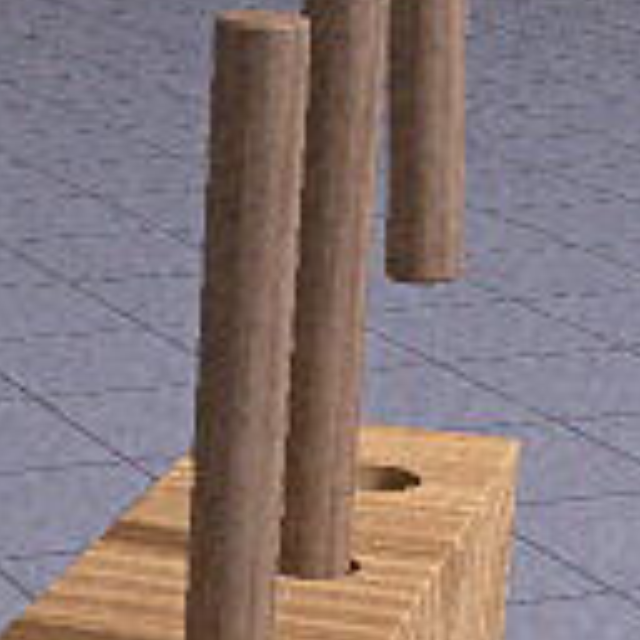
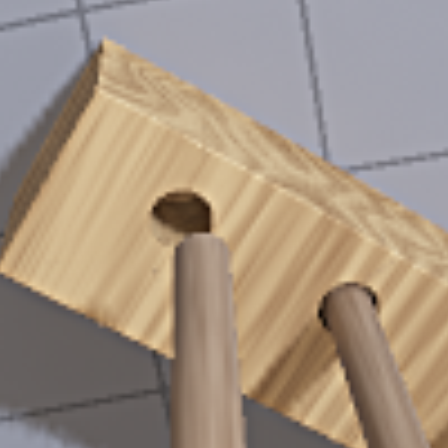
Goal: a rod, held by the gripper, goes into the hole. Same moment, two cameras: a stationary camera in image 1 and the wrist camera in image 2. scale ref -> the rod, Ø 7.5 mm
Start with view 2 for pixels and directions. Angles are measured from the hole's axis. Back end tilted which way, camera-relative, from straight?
Away from the camera.
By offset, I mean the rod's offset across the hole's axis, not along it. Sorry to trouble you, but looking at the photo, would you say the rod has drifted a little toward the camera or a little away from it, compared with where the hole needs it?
toward
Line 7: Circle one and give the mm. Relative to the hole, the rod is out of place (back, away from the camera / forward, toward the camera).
Forward, toward the camera, 2.6 mm
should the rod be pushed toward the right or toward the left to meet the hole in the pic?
toward the left
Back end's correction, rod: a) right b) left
a
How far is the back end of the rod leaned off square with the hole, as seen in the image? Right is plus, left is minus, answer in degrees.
-2°
